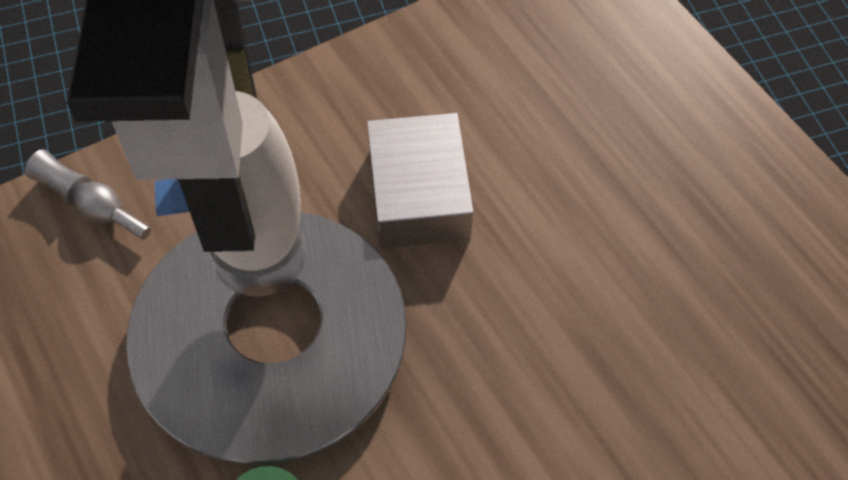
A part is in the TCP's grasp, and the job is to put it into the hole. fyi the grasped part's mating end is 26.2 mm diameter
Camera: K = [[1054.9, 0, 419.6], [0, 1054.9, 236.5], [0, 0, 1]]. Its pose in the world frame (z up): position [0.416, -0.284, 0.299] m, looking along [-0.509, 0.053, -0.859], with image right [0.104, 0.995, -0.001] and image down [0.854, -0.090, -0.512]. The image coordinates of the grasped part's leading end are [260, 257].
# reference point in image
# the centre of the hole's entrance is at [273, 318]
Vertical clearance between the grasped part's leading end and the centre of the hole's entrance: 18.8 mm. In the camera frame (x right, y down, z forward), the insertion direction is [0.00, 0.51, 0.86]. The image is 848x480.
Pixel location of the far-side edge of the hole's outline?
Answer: [262, 278]

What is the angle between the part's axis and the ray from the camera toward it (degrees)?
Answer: 31°

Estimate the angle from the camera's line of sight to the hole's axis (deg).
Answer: 27°

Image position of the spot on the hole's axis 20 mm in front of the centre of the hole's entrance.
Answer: [264, 286]

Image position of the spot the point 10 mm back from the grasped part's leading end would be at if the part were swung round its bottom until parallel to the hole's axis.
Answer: [255, 239]

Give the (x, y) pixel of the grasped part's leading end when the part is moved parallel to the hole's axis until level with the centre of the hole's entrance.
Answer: [268, 288]

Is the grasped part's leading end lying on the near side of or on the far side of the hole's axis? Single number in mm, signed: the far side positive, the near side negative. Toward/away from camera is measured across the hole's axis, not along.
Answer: 10

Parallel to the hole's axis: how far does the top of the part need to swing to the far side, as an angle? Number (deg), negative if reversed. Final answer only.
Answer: 0

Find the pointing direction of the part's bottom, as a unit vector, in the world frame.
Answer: [0.00, 0.00, -1.00]

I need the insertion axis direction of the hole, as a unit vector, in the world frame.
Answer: [0.00, 0.00, -1.00]

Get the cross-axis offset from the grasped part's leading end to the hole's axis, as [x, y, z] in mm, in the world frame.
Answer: [10.0, 0.9, 0.0]

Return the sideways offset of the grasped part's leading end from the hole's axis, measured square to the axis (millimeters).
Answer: 10 mm
